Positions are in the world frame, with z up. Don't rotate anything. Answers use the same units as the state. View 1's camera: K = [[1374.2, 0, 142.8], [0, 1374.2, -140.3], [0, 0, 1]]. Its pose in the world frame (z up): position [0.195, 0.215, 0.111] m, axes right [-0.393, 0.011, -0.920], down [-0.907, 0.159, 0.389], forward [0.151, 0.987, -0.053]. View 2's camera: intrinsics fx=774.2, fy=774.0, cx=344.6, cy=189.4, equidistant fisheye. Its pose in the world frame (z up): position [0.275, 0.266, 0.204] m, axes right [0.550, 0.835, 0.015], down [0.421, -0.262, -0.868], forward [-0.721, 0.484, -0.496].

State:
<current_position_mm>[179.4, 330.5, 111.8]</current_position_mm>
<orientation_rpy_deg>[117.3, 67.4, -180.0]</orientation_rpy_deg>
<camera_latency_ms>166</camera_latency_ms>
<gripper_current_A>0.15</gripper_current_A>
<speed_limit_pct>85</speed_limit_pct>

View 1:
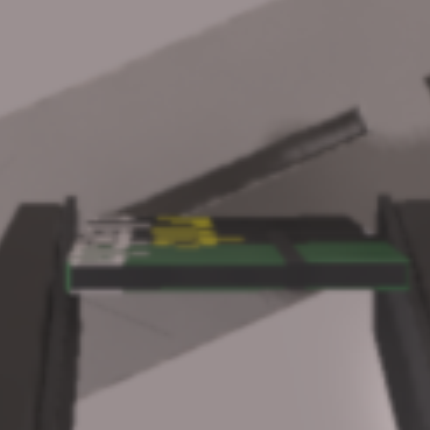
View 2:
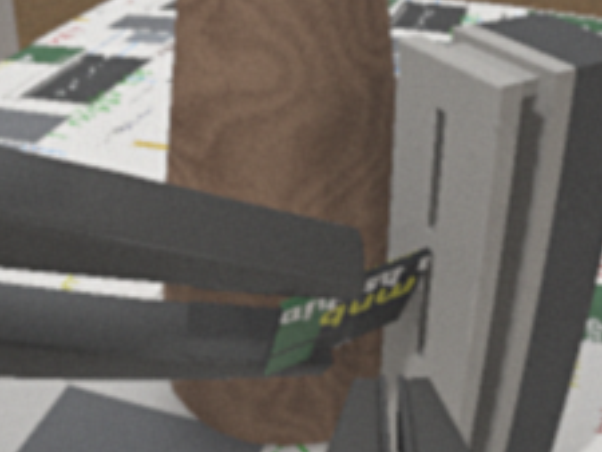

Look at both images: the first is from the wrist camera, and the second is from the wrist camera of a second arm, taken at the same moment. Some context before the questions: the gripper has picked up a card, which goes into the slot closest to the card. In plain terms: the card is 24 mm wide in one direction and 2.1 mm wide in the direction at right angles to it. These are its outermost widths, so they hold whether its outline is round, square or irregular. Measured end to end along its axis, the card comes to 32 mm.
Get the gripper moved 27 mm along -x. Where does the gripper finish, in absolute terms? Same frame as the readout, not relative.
[152.4, 330.5, 111.8]
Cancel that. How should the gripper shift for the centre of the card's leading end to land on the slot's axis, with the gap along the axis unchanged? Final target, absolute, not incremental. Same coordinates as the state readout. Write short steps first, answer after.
Now at [179.4, 330.5, 111.8]
Move by [3.6, 0.0, -4.4]
x: 179.4 + 3.6 = 183.0
y: 330.5 + 0.0 = 330.5
z: 111.8 - 4.4 = 107.4
Final answer: [183.0, 330.5, 107.4]
